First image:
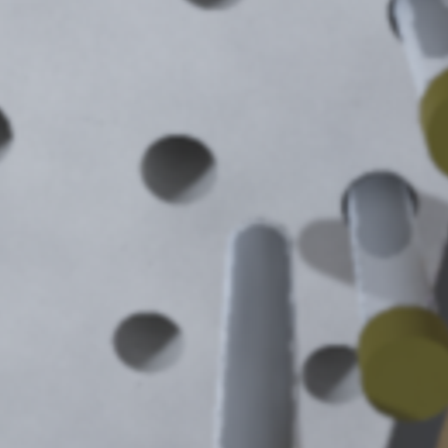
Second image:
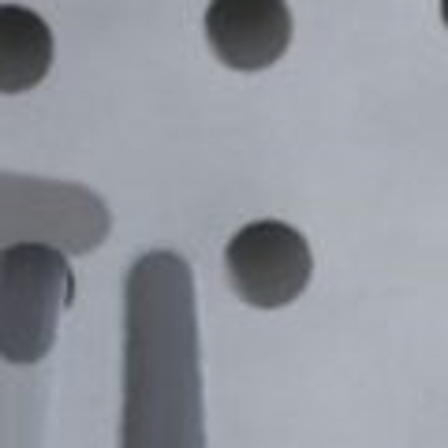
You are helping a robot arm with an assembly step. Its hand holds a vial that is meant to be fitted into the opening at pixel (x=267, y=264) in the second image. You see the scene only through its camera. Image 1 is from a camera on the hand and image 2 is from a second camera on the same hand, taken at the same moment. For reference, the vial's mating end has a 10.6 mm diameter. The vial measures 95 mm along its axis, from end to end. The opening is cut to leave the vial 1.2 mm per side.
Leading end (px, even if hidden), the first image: (260, 244)
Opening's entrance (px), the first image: (178, 169)
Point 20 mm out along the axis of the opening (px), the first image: (168, 222)
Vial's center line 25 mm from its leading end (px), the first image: (259, 324)
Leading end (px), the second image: (161, 276)
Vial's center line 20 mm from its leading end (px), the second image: (163, 372)
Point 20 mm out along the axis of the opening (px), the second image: (283, 352)
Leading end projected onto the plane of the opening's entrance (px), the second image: (159, 234)
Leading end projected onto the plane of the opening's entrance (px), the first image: (261, 216)
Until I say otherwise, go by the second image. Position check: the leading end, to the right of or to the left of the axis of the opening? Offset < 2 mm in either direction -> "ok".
Left
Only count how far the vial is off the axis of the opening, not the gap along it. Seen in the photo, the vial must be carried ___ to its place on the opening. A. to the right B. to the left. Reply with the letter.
A
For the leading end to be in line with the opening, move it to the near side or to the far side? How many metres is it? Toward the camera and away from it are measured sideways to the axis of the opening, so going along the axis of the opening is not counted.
Far side, 0.006 m
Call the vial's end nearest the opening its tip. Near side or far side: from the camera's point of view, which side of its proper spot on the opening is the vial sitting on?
Near side
